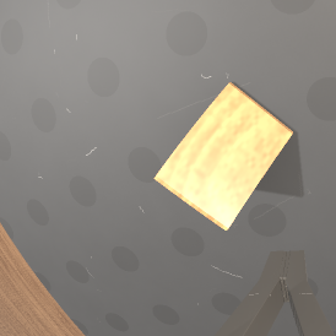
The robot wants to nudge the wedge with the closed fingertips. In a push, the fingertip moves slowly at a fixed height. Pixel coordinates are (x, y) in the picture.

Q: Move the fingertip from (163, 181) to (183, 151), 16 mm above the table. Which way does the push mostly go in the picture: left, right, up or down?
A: up

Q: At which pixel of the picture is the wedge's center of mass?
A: (223, 157)

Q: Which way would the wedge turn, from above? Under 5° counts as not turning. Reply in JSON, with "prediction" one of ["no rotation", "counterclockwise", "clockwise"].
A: {"prediction": "clockwise"}
